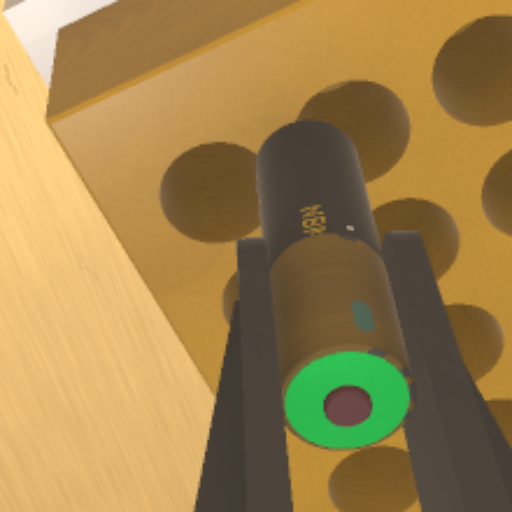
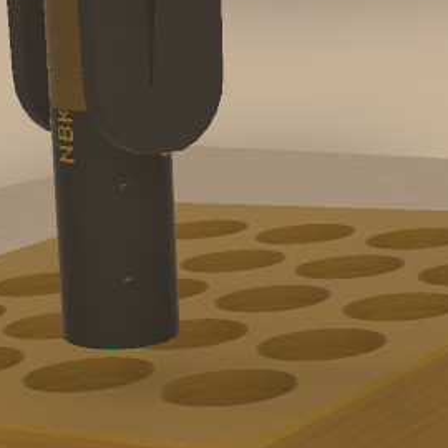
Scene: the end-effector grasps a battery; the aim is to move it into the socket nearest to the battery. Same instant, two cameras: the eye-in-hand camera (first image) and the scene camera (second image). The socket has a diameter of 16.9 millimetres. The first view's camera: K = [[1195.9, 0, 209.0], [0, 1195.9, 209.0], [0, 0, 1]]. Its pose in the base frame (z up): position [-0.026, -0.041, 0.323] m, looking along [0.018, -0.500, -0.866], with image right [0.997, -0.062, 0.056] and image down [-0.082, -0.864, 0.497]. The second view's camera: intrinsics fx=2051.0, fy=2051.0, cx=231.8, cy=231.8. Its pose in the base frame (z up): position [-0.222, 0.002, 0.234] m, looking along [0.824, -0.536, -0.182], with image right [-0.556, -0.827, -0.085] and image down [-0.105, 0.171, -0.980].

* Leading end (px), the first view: [306, 164]
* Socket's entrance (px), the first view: [351, 134]
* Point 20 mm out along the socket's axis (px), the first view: [376, 203]
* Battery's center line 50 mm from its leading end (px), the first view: [347, 401]
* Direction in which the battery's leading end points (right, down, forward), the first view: [-0.01, -0.52, 0.85]
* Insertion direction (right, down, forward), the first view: [-0.06, -0.50, 0.87]
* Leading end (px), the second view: [121, 336]
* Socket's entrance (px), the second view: [88, 374]
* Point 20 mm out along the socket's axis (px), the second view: [72, 217]
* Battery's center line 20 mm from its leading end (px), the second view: [113, 175]
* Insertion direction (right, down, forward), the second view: [0.08, 0.98, 0.18]
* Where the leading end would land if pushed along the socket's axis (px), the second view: [126, 381]
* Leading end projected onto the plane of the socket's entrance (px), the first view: [301, 145]

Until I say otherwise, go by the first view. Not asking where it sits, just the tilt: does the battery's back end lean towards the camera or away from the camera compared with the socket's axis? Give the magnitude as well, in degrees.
Away, 1 degree

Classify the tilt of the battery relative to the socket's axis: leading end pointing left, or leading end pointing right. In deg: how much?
Right, 3 degrees

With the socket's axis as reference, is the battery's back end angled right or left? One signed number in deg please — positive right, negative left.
-3

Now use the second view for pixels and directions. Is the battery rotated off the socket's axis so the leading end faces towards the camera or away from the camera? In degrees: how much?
Away, 1 degree

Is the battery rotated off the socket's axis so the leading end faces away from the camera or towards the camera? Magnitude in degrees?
Away, 1 degree
